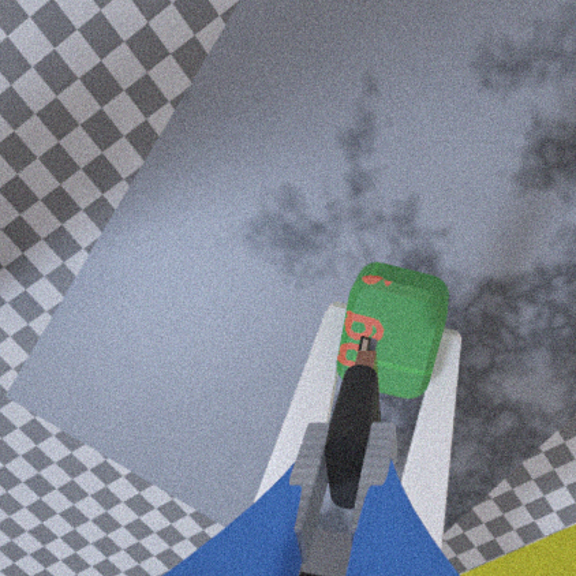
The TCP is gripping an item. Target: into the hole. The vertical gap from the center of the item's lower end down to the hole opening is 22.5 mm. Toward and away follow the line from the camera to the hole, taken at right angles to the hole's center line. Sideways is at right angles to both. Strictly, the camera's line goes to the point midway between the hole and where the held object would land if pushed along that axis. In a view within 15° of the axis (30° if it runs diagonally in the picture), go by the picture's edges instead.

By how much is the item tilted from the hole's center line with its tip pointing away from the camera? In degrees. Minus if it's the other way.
-2
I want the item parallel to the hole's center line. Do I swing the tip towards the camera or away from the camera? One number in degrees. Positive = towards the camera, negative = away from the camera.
-2
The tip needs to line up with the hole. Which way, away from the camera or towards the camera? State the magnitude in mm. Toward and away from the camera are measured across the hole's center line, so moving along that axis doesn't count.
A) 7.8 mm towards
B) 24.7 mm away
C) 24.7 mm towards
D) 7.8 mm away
D
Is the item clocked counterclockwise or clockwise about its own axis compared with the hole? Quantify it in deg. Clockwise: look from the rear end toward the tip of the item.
counterclockwise, 14 degrees
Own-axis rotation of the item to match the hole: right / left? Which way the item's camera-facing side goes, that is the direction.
right
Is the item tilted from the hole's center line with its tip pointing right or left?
left
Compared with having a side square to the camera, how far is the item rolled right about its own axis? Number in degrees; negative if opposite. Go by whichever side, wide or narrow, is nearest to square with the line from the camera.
-15
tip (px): (368, 372)
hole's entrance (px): (365, 356)
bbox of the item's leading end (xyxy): [357, 350, 379, 393]
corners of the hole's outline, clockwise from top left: (361, 335), (378, 339), (369, 377), (353, 373)
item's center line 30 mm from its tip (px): (352, 446)
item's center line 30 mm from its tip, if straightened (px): (346, 440)
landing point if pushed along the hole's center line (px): (381, 335)
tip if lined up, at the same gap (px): (351, 395)
